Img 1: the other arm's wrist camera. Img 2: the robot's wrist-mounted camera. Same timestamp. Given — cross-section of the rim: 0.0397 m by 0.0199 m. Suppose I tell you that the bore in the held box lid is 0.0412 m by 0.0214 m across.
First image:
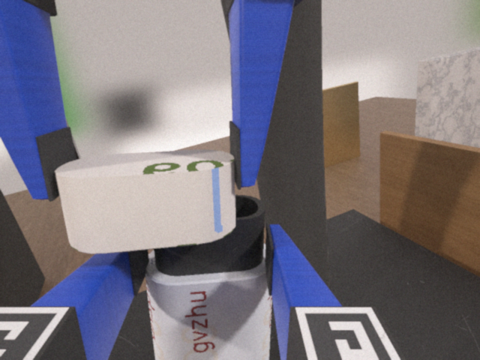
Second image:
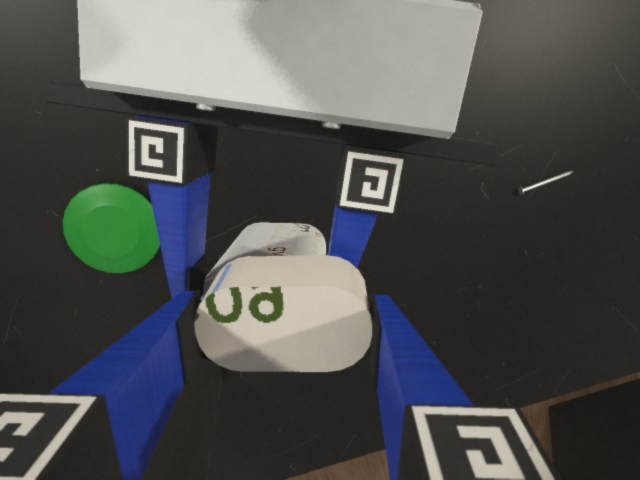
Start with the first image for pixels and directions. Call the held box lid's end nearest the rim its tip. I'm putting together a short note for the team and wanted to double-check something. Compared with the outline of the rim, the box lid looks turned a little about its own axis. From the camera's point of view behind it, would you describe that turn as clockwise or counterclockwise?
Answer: Counterclockwise
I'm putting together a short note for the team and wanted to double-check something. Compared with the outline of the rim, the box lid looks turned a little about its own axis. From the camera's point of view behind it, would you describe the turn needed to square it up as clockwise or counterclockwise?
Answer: Clockwise
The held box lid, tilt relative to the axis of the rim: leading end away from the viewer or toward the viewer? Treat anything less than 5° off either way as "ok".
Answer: ok
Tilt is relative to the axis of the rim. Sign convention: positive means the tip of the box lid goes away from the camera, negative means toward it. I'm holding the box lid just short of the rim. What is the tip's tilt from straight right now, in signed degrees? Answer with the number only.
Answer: -3
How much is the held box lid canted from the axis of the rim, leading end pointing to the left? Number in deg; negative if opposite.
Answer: -1
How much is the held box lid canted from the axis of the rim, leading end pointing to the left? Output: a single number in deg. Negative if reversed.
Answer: -1
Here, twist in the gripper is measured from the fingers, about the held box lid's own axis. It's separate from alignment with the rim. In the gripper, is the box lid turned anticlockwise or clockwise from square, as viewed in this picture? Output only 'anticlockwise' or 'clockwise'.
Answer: anticlockwise
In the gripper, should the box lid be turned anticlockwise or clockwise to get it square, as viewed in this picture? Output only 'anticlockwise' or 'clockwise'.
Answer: clockwise
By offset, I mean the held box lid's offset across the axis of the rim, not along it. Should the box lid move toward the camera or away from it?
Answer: away
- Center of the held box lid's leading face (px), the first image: (157, 226)
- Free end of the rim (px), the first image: (208, 207)
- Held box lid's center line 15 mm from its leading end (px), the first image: (151, 176)
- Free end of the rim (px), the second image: (244, 339)
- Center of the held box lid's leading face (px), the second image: (290, 294)
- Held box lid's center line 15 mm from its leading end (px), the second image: (284, 321)
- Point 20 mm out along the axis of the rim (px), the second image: (228, 379)
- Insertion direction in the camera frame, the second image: [0.05, -0.29, 0.96]
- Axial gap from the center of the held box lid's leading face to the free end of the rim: 4 mm
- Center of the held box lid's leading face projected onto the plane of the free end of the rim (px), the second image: (291, 288)
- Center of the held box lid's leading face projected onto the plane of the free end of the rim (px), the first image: (158, 237)
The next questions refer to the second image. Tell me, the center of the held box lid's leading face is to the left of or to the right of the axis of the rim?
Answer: Right
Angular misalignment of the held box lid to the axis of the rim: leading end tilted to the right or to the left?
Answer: Left
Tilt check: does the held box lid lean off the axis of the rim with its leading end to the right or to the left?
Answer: Left
